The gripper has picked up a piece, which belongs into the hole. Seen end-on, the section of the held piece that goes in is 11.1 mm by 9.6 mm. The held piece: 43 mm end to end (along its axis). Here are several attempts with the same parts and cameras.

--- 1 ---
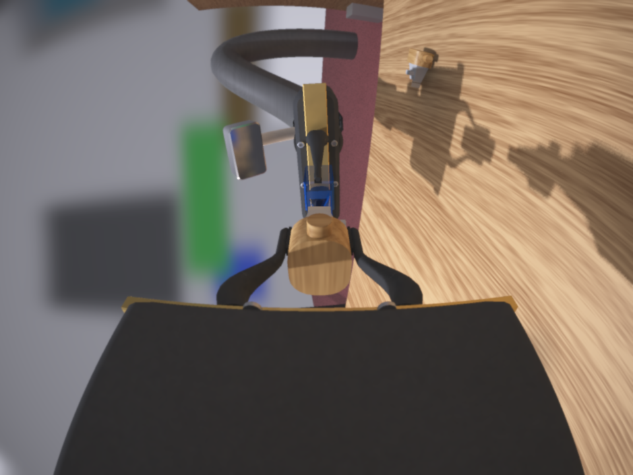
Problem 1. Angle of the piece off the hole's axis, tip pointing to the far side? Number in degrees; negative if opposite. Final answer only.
0

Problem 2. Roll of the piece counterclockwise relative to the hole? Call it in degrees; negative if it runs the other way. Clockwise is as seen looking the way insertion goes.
-2
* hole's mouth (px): [319, 204]
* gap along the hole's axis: 18.3 mm

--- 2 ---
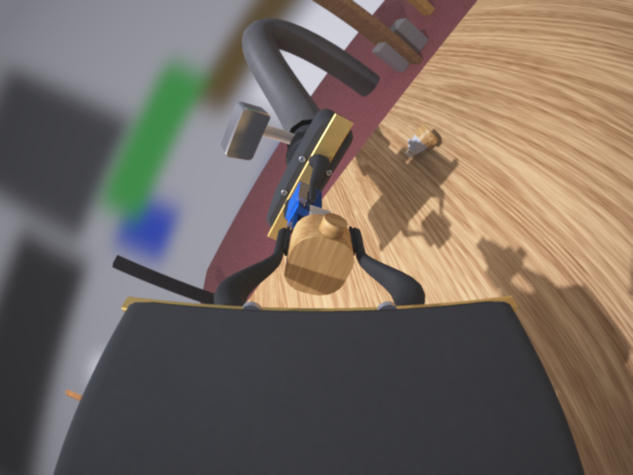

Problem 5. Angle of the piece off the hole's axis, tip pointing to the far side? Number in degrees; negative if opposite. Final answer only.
0

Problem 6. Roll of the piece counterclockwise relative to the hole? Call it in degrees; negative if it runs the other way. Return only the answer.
10
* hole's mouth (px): [302, 220]
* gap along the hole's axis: 29.6 mm
